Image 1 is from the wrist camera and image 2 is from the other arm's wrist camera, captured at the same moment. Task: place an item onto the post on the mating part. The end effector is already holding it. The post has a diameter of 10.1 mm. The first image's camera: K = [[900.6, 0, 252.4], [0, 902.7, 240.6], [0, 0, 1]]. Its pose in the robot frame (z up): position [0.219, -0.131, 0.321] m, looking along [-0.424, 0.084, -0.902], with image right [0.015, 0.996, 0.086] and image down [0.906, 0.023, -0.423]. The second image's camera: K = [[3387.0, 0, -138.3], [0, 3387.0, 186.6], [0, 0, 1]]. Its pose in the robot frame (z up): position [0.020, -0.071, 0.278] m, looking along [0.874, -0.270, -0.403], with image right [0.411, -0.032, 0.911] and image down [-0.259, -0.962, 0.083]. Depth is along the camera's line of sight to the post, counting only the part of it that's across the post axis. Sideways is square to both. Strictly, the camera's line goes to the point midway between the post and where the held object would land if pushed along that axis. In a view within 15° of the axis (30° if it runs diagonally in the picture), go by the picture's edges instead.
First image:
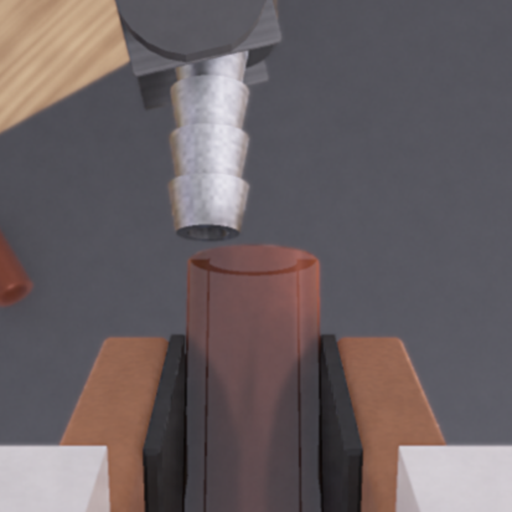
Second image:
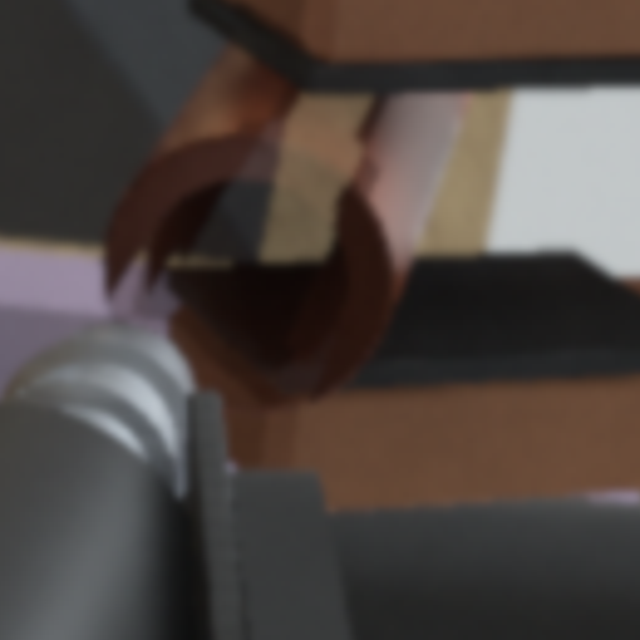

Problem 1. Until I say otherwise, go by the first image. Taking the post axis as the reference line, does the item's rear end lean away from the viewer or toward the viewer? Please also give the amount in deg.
0 degrees
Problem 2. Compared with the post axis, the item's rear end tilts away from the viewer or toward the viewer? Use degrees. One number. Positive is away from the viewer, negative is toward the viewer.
0
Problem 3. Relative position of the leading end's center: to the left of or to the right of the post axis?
Right
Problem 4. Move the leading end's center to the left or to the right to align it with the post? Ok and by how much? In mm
Left, 5.4 mm
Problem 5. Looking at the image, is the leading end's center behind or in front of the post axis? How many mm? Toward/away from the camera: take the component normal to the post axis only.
In front, 5.5 mm
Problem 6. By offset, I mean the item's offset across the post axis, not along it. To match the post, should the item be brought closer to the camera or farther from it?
Farther
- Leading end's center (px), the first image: (253, 260)
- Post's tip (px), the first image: (207, 233)
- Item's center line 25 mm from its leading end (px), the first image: (252, 486)
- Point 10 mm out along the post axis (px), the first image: (206, 314)
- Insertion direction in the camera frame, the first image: [0.00, -0.97, 0.26]
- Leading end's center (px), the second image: (246, 277)
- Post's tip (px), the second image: (118, 396)
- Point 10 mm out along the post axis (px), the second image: (151, 334)
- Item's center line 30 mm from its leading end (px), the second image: (321, 130)
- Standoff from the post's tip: 4.8 mm
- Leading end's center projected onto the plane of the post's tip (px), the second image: (232, 305)
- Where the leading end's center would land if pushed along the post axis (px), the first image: (253, 220)
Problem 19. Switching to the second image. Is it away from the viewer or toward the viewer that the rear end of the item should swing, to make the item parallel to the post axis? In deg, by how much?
0 degrees
